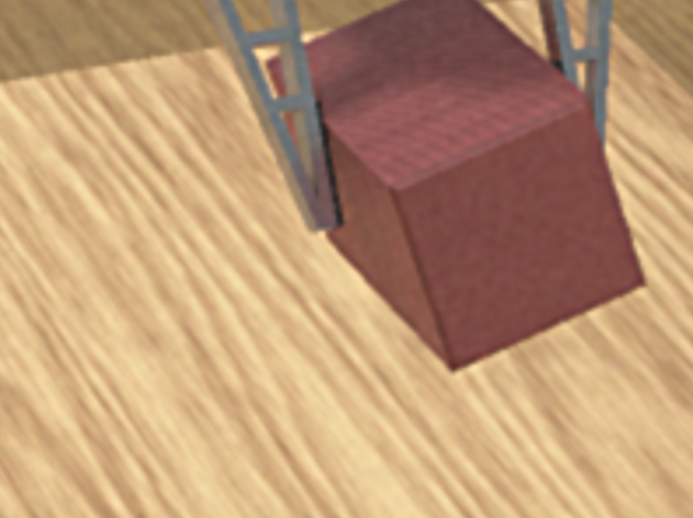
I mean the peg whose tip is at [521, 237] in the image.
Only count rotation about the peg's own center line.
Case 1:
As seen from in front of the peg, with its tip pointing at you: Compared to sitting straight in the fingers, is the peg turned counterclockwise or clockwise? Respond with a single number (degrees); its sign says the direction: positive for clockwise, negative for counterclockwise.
-15
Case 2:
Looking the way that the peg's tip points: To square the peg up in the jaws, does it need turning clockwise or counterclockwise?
counterclockwise
